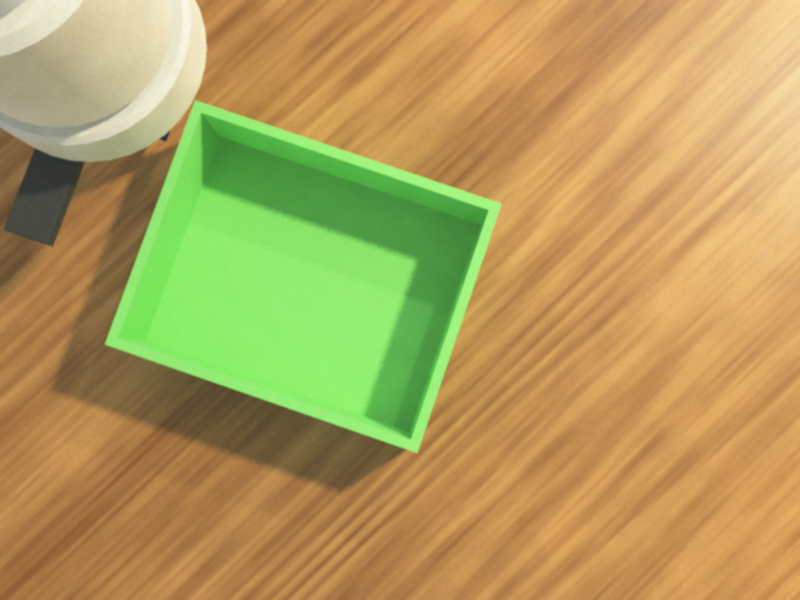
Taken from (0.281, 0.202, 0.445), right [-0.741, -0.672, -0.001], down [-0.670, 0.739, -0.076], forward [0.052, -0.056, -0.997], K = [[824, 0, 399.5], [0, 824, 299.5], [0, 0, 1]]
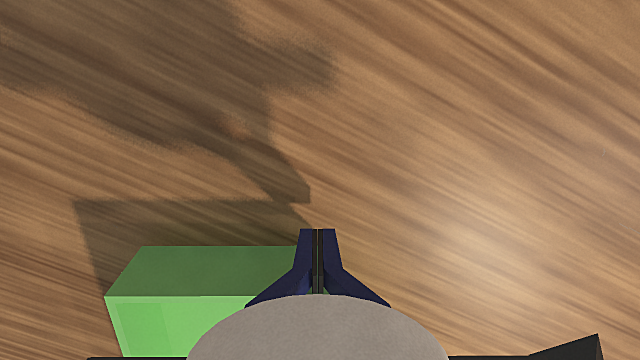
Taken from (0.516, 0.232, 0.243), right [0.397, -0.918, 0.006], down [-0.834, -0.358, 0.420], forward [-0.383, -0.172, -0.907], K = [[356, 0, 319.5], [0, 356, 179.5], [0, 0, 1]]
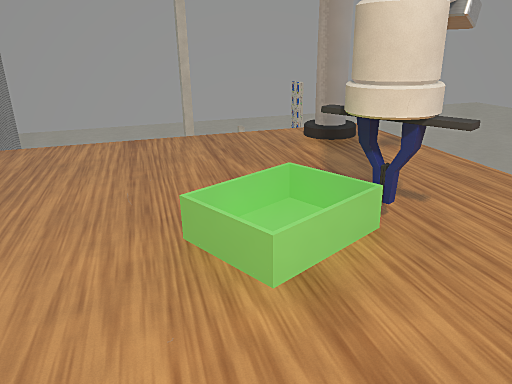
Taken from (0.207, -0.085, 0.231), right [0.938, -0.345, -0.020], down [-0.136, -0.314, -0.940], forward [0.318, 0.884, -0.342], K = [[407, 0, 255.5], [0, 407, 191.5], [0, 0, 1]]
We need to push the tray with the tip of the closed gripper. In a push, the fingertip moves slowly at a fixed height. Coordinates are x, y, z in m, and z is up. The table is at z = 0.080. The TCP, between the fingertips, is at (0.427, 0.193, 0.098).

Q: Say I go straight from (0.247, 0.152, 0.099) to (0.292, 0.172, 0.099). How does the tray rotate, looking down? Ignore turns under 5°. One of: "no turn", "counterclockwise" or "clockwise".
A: no turn
